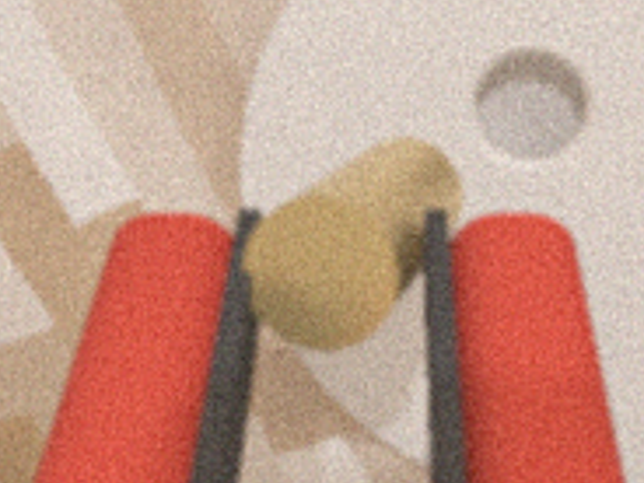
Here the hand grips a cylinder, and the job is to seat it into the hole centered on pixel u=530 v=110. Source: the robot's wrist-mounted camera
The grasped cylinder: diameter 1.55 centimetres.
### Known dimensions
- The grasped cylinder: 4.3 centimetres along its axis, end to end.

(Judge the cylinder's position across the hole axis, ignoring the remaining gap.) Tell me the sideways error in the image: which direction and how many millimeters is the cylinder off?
Left, 14.3 mm
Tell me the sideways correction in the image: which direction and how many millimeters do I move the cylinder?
Right, 14.3 mm
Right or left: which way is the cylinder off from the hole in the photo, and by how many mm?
Left, 14.3 mm
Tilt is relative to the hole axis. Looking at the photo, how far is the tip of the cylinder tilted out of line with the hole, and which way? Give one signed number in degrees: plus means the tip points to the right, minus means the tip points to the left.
6°
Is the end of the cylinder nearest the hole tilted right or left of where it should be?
right
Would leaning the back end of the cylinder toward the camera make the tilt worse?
Yes
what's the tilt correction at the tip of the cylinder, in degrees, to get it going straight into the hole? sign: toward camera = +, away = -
+10°
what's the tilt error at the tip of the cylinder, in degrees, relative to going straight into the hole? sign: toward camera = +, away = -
-10°
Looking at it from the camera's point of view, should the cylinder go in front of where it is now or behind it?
front
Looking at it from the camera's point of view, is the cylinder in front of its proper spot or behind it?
behind
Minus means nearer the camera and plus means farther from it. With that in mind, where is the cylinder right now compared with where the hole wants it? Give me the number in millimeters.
+7.2 mm
